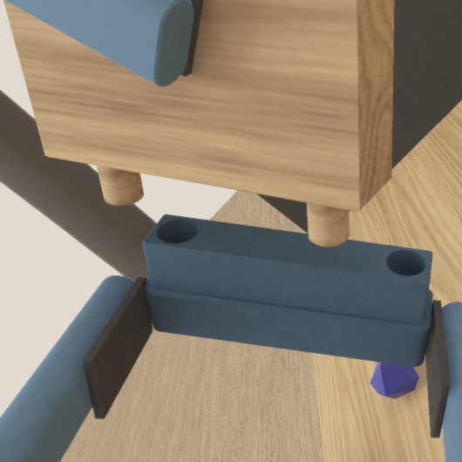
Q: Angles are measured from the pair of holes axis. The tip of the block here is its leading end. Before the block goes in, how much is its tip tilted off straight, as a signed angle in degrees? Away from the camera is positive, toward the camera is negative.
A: -11.0°
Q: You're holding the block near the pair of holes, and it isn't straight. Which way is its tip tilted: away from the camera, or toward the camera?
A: toward
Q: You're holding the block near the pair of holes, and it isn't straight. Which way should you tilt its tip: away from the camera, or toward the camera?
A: away
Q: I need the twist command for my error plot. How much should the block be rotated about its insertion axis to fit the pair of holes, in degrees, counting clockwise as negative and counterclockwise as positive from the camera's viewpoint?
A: 13.9°
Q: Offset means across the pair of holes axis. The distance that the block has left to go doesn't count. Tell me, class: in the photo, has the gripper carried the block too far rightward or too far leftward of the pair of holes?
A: It has carried it too far leftward.
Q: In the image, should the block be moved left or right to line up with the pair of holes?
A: Right
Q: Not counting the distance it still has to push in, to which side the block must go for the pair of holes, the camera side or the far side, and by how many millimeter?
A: To the camera side, 5 mm.
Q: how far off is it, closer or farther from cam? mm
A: farther, 5 mm
